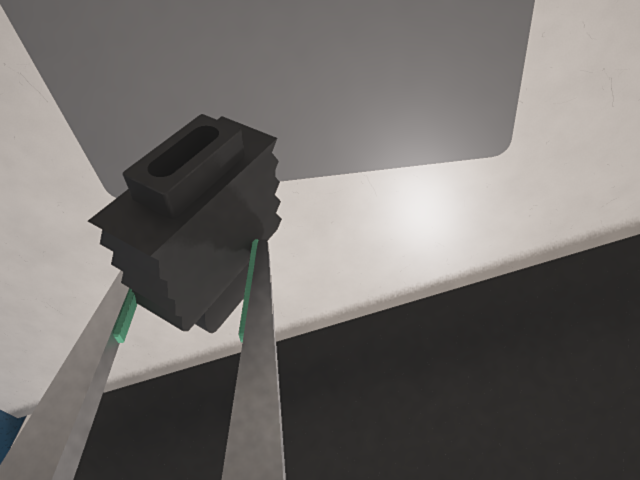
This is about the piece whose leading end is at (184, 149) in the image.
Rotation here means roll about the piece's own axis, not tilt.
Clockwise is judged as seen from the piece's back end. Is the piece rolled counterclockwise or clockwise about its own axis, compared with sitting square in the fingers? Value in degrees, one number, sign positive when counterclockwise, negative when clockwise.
30
